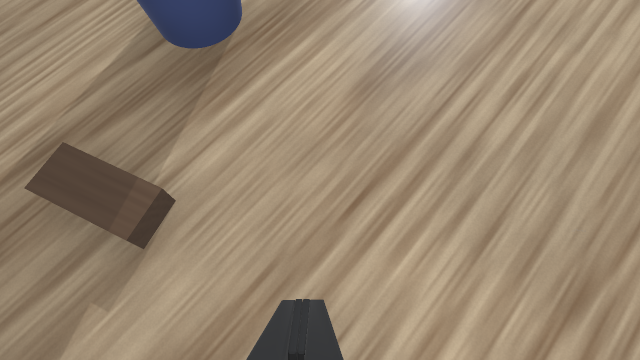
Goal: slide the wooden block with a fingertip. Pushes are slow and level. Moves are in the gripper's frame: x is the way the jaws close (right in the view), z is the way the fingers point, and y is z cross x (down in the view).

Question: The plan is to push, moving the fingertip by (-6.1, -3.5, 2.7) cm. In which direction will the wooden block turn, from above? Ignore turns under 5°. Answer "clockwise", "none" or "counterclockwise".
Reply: counterclockwise

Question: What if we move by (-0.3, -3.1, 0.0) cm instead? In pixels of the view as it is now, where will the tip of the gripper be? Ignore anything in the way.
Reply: (288, 222)

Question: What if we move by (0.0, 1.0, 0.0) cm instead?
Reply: (304, 331)
